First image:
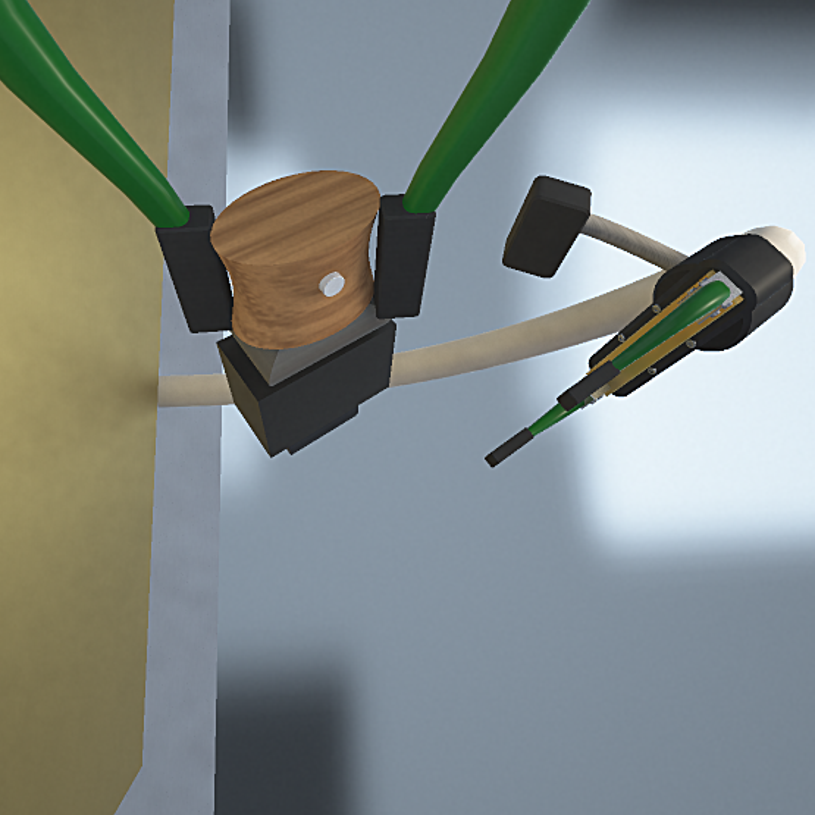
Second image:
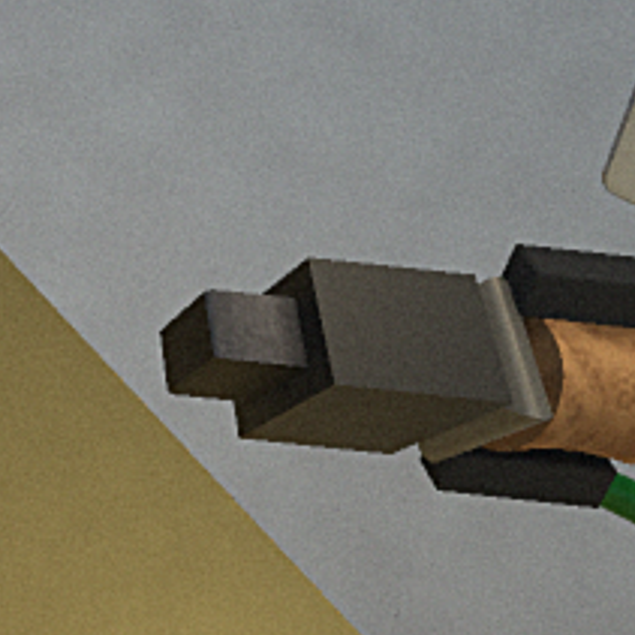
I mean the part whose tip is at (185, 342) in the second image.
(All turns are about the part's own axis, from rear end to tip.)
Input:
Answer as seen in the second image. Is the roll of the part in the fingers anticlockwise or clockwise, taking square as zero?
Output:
clockwise
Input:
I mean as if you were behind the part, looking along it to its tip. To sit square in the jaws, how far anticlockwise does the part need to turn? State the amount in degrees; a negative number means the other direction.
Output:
-29
